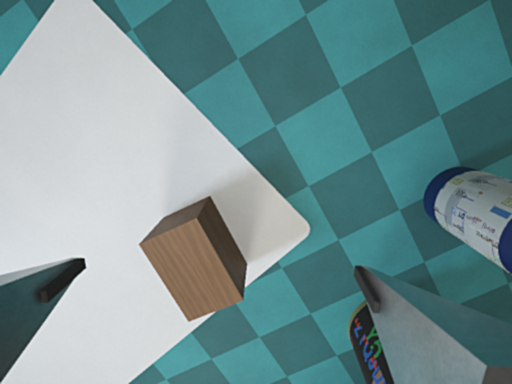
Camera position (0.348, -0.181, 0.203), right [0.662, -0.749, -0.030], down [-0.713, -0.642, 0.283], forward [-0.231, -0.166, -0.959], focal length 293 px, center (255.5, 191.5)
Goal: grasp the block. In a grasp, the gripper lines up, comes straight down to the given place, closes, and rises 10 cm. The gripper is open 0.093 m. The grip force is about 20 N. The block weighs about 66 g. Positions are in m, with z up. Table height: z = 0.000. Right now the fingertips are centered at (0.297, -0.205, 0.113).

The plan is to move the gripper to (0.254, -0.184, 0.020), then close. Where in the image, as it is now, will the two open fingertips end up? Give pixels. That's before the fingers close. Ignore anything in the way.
(107, 216) and (244, 219)

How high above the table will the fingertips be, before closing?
0.020 m

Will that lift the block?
No.

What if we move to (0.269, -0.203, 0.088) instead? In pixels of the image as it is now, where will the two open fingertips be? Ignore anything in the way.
(83, 273) and (289, 279)
